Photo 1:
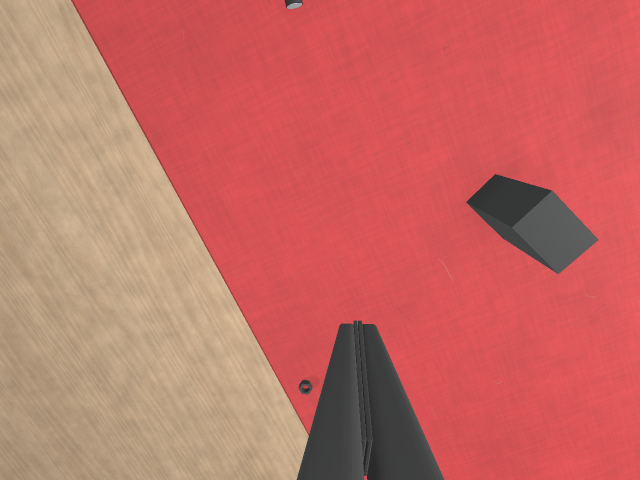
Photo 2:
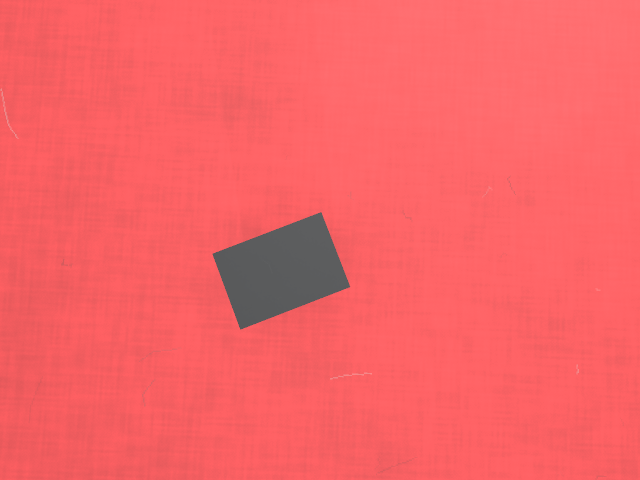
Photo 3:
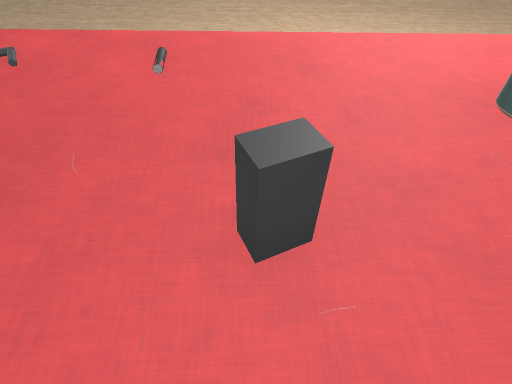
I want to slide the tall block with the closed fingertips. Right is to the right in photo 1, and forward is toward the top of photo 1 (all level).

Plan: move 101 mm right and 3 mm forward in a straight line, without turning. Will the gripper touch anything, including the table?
No
